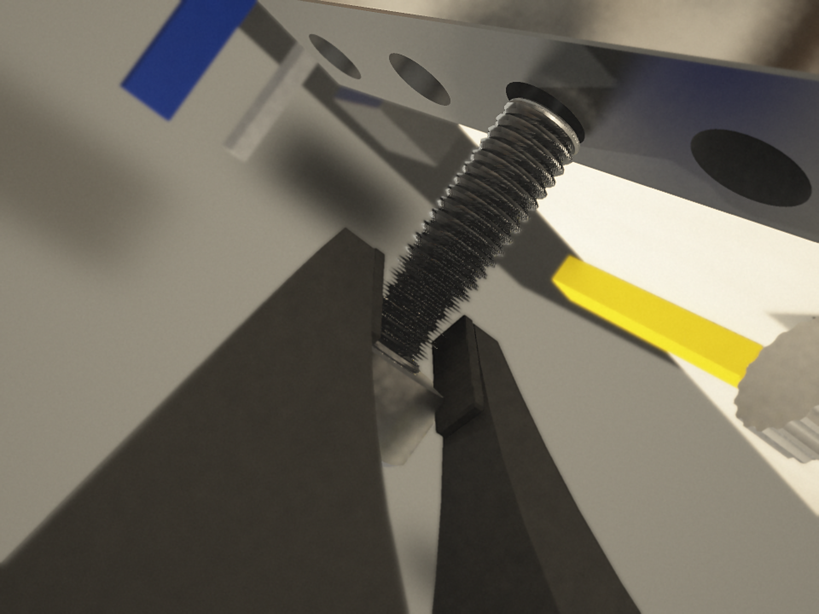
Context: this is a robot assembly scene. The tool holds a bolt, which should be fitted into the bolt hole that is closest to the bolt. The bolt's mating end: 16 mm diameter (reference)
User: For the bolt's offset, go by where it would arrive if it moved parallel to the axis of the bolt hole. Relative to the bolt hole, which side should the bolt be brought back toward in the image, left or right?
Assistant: Left
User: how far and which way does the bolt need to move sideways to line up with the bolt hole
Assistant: 1.2 mm left
